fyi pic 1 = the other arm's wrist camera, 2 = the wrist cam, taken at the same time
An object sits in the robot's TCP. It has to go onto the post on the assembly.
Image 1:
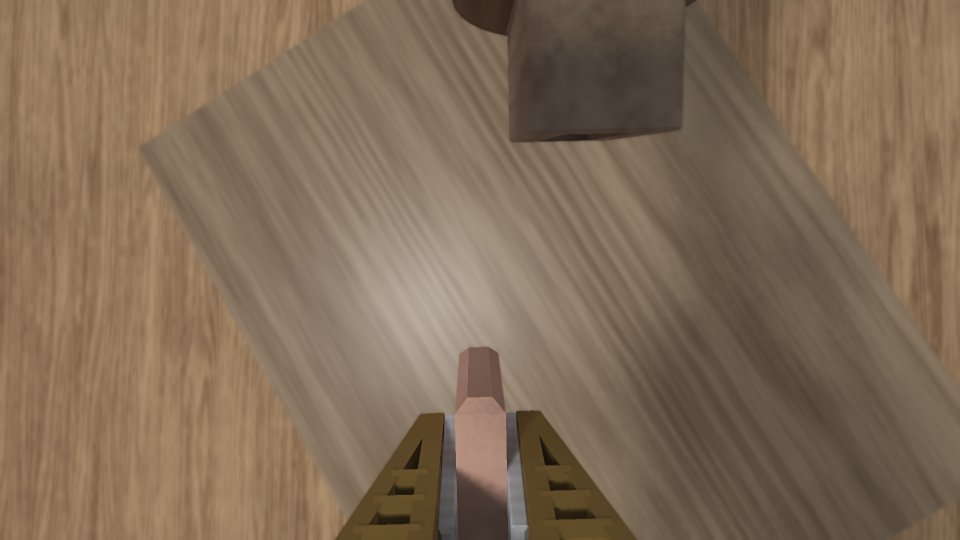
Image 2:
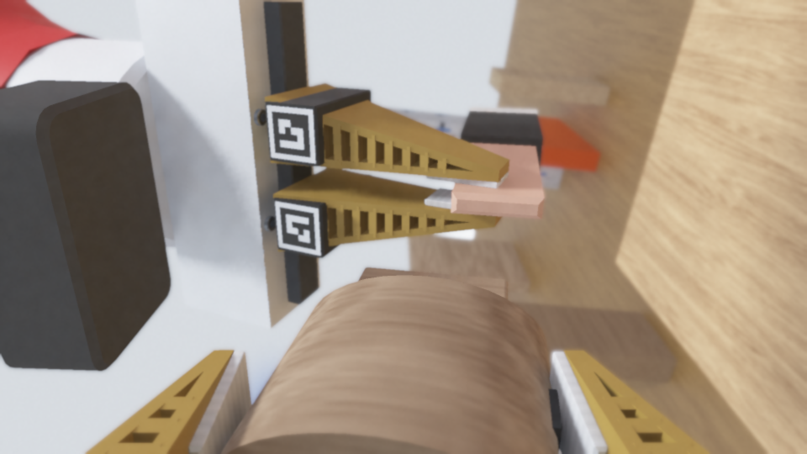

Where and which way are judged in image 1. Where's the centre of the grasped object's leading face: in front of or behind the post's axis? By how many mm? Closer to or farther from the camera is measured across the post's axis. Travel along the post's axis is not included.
11.3 mm in front
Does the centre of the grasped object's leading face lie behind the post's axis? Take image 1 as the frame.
No
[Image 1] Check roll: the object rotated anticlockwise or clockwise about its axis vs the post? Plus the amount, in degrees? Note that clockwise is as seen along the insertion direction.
0°
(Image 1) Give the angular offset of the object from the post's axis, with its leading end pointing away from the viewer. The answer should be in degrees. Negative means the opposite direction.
0
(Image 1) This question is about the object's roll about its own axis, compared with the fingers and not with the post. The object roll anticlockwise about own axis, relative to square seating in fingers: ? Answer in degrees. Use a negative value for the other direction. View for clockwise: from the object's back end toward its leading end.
0
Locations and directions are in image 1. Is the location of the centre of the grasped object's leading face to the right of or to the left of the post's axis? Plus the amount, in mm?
12.2 mm right
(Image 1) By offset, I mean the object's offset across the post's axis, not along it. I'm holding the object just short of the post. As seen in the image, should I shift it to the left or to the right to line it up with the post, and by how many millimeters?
To the left, 12.2 mm
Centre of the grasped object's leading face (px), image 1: x=577, y=137
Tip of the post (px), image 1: x=479, y=369
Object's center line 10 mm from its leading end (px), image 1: x=577, y=42
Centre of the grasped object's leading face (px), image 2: x=434, y=299
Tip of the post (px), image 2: x=496, y=207
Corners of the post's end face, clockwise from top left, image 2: x=456, y=199, x=538, y=204, x=537, y=215, x=456, y=210
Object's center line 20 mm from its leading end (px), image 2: x=420, y=353
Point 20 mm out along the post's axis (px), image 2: x=494, y=238
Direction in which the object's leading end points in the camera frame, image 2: [0.17, -0.36, 0.92]
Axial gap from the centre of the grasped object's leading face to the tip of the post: 30.0 mm
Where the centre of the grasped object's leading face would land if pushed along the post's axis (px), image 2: x=448, y=243
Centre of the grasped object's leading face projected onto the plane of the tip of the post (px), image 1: x=577, y=400
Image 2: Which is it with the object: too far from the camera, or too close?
Too far from the camera, 12.5 mm.
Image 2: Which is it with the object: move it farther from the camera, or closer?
Move it closer to the camera, 12.5 mm.
